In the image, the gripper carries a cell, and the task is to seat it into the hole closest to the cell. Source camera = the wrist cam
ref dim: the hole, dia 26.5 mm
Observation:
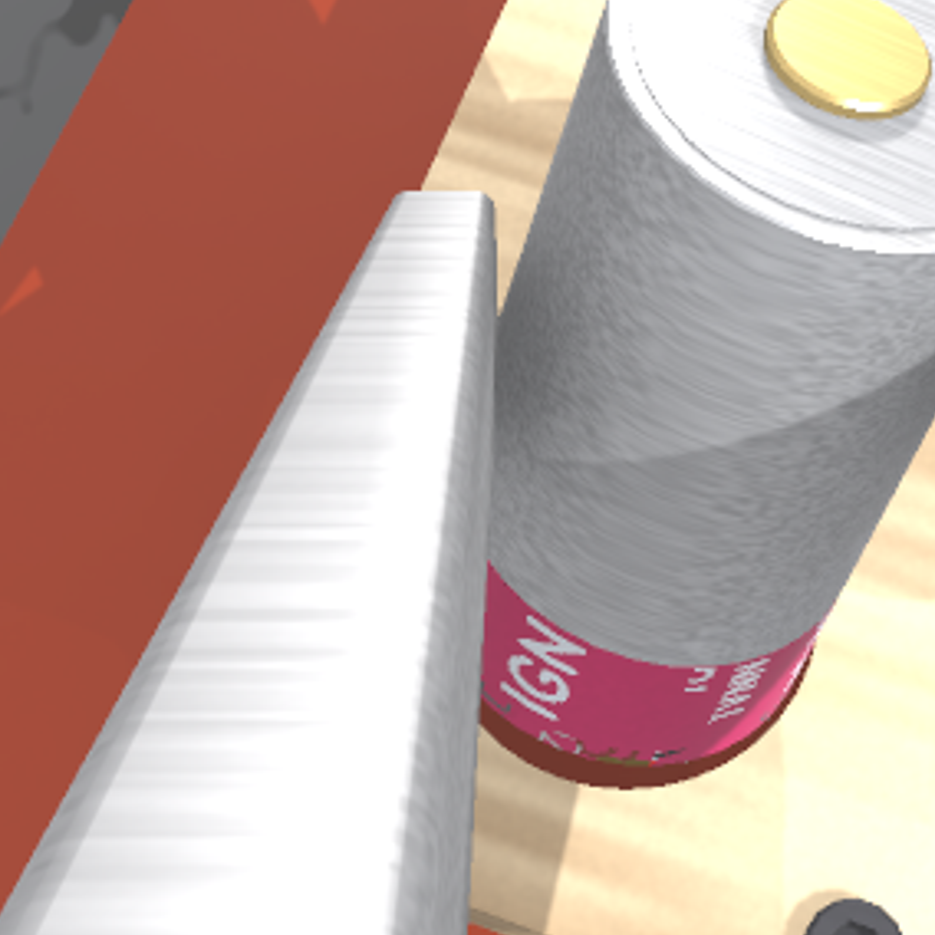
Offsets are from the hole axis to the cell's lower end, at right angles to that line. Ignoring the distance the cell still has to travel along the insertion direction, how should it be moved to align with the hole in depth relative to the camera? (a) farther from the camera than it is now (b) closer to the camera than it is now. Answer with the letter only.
a

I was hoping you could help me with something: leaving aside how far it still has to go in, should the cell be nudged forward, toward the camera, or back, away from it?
back

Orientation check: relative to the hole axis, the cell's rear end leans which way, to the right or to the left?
Right

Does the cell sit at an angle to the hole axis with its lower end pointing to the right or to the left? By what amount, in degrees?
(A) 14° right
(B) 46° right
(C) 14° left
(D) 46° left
C

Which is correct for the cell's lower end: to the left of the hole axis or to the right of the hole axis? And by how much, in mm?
Left, 0.8 mm

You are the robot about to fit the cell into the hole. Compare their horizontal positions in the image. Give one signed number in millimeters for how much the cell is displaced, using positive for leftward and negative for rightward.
+0.8 mm

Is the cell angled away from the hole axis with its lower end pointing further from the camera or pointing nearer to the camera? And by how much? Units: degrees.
Nearer, 15°
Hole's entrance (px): [626, 598]
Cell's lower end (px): [613, 593]
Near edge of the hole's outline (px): [624, 789]
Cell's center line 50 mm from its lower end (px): [844, 61]
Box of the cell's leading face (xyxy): [420, 436, 801, 768]
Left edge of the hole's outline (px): [433, 596]
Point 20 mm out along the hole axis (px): [628, 485]
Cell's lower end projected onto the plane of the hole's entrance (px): [613, 629]
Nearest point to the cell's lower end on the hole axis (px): [627, 562]
